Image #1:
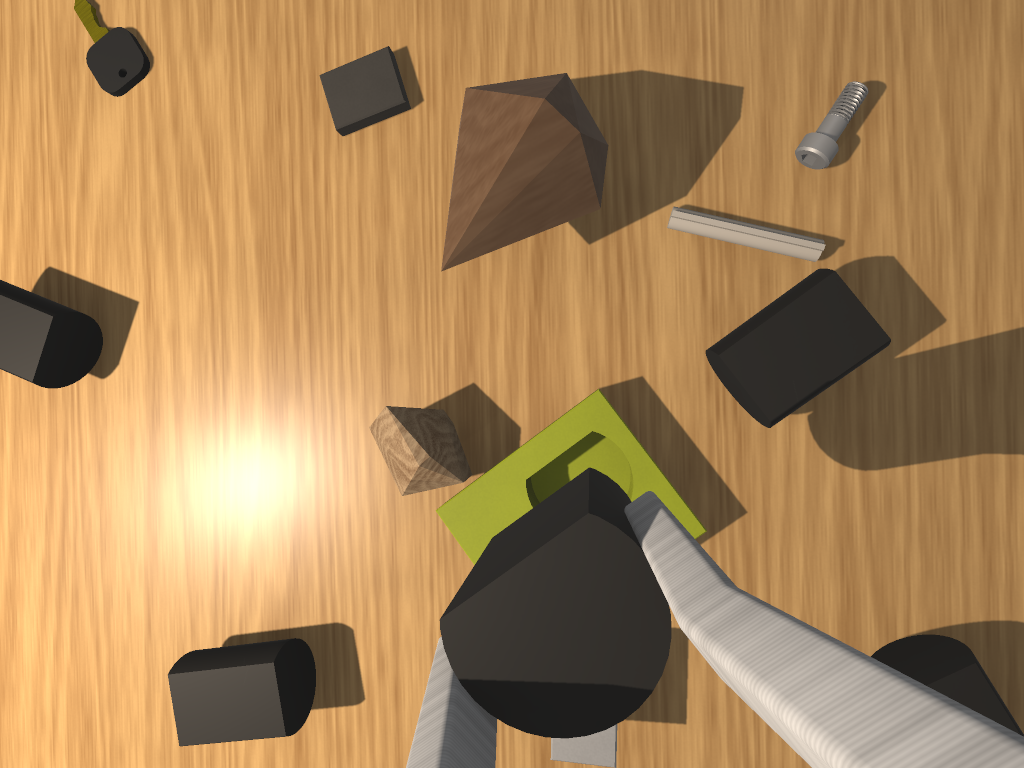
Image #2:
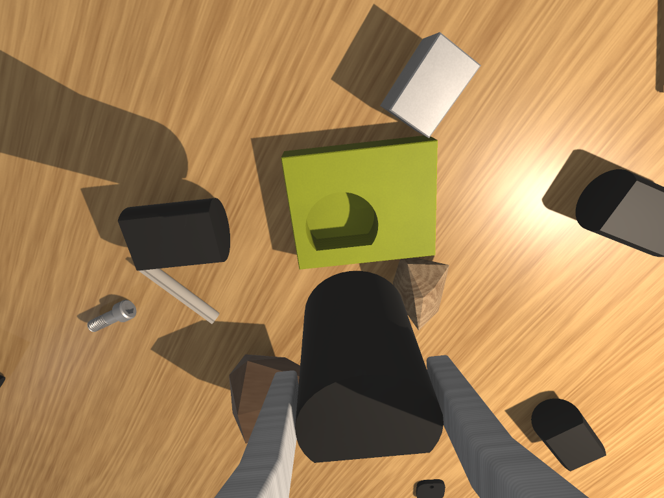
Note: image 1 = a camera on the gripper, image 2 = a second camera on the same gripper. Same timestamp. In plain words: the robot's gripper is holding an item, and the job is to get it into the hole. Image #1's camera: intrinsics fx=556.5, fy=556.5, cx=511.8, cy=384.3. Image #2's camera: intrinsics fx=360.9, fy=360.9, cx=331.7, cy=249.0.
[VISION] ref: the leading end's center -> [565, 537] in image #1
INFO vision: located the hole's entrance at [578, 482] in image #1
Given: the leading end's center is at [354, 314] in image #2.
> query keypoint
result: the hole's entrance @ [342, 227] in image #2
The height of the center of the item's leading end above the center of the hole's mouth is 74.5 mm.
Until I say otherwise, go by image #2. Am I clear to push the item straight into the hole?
Yes. It's lined up and straight, so push it straight in.
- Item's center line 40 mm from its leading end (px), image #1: [554, 610]
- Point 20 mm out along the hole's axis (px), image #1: [577, 493]
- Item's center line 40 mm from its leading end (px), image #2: [367, 414]
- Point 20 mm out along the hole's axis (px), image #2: [344, 243]
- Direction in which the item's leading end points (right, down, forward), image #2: [-0.02, -0.43, 0.90]
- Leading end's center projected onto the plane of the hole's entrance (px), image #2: [342, 230]
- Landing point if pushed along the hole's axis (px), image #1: [576, 479]
